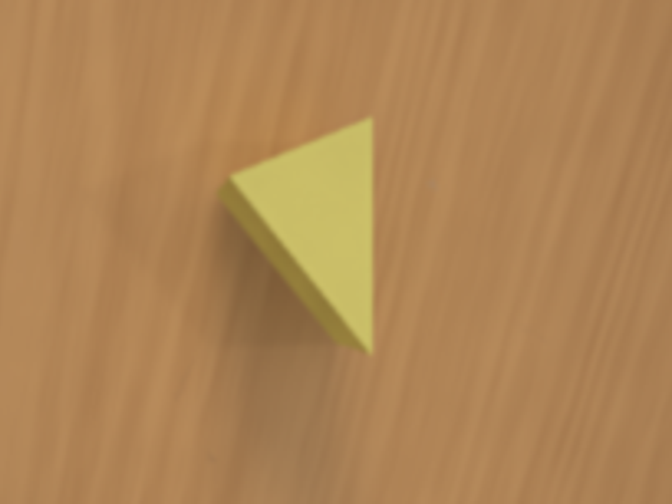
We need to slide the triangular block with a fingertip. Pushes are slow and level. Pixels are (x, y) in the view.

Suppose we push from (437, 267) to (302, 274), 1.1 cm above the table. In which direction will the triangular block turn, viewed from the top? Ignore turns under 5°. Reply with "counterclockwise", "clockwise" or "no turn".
clockwise
